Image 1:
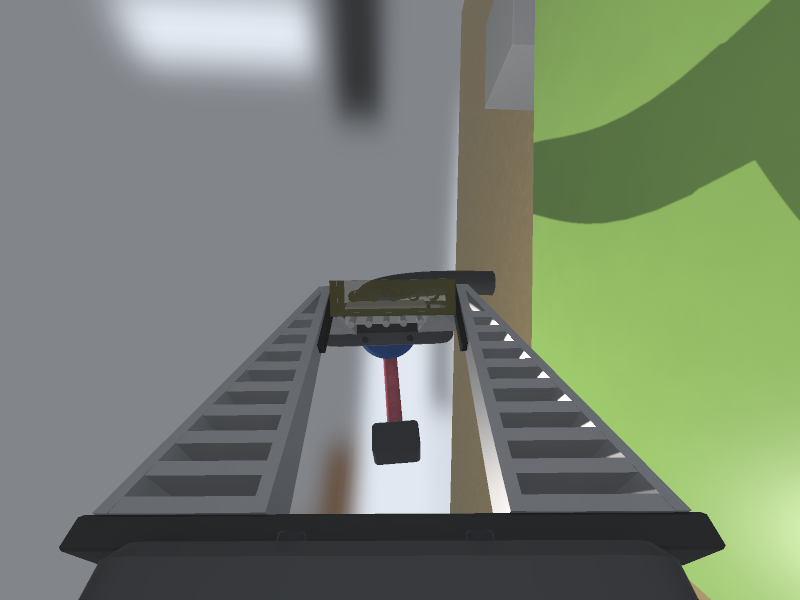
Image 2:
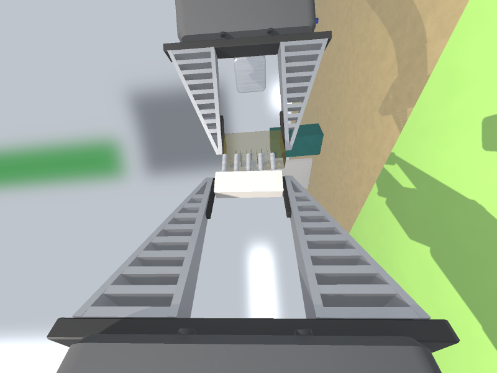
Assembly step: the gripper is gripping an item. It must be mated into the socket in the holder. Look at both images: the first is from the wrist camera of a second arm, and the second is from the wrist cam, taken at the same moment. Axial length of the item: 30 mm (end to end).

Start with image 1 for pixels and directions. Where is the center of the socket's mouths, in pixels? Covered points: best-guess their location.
[394, 294]
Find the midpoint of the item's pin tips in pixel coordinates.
[386, 323]
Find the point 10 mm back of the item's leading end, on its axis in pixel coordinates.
[386, 318]
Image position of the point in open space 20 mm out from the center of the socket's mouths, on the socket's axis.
[395, 292]
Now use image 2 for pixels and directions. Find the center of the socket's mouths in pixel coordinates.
[255, 165]
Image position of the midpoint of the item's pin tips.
[248, 154]
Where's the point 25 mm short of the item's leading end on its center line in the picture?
[248, 187]
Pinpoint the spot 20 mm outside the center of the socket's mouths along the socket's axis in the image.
[256, 186]
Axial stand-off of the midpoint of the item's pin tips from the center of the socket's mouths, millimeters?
2.7 mm
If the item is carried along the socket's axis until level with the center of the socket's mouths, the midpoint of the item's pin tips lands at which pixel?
[248, 151]
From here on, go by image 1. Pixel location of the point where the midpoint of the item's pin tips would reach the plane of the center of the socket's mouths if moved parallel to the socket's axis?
[385, 324]
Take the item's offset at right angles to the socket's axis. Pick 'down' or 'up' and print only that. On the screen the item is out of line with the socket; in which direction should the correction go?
up
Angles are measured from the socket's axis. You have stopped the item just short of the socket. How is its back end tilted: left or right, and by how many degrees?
Left, 3°
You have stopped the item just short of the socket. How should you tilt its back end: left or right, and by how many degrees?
Right, 3°
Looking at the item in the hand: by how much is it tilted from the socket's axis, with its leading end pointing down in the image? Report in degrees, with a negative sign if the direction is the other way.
+9
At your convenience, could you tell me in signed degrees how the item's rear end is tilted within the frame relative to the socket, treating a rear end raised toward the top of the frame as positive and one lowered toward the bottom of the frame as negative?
+9°
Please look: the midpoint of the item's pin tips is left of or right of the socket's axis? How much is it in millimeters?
Left, 4.0 mm
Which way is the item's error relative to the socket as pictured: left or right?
Left
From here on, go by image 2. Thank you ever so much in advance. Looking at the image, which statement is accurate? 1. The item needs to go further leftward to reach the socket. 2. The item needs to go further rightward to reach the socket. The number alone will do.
2
